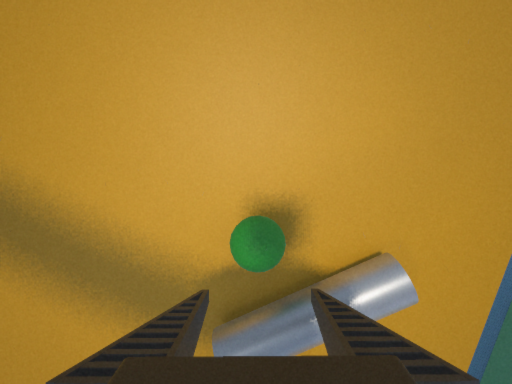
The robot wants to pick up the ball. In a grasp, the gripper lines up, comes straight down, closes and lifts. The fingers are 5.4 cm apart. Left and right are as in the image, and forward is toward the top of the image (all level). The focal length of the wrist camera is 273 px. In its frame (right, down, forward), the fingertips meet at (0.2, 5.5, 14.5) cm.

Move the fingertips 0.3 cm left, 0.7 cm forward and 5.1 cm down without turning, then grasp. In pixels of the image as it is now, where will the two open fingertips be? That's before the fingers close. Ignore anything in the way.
(217, 251) and (293, 251)

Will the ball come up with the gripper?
No.

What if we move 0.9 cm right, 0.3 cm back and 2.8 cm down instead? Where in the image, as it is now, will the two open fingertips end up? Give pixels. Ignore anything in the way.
(230, 278) and (315, 277)

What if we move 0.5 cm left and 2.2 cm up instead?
(188, 319) and (308, 318)
